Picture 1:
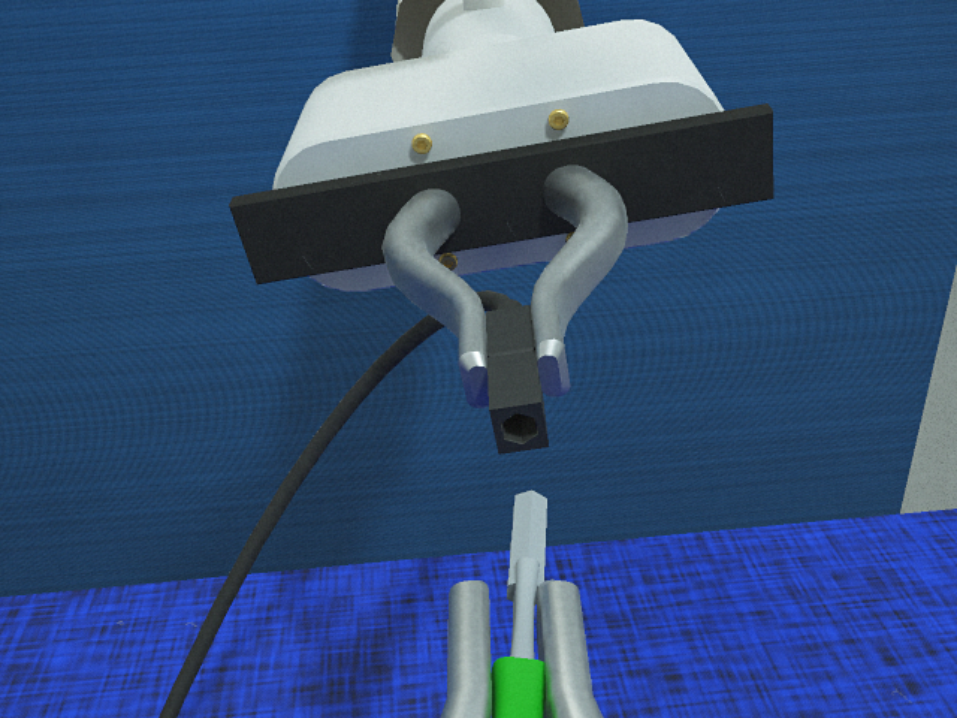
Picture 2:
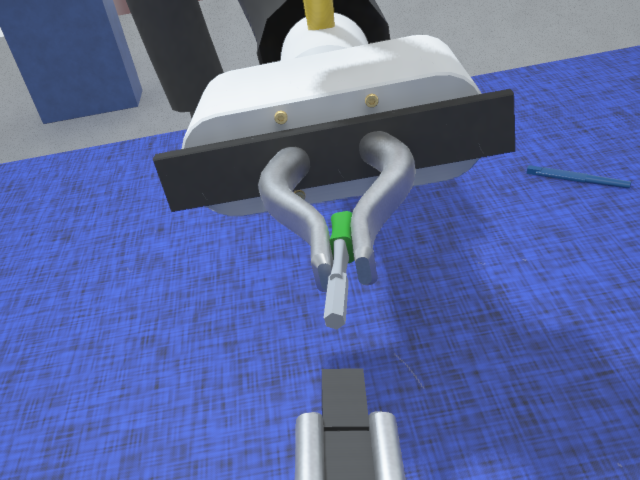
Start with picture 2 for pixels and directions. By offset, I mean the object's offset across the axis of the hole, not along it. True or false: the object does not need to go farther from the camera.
False

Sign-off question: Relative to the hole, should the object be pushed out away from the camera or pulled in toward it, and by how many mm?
Out away from the camera, 2 mm

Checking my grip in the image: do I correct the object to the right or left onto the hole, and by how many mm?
Right, 1 mm

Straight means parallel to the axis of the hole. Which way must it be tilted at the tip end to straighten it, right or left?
right

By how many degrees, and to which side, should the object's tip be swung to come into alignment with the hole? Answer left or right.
6 degrees, right
